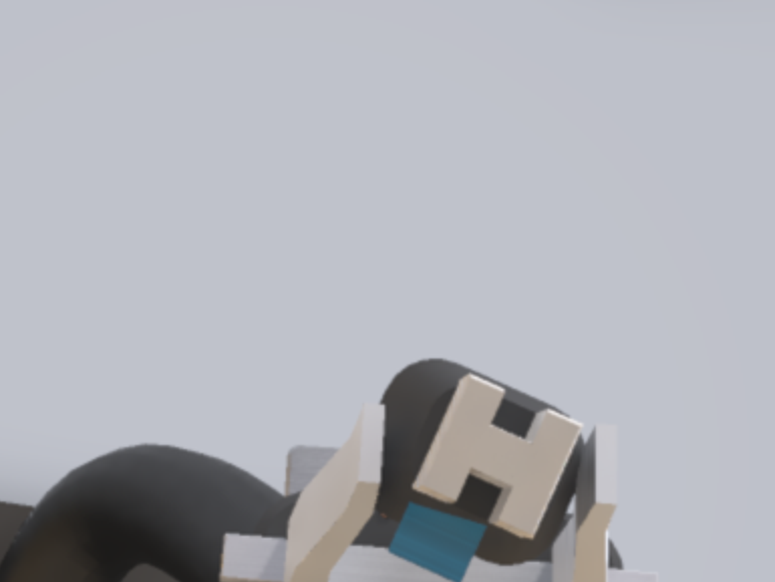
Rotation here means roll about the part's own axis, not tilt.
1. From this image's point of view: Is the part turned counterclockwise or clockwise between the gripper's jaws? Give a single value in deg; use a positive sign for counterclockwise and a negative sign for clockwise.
-19

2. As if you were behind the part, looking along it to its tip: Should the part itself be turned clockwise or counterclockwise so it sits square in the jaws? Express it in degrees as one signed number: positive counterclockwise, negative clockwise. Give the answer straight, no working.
-19

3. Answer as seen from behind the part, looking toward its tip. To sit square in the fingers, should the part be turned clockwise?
Yes

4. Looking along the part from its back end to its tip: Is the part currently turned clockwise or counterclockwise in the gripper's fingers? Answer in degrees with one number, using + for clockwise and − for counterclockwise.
-19
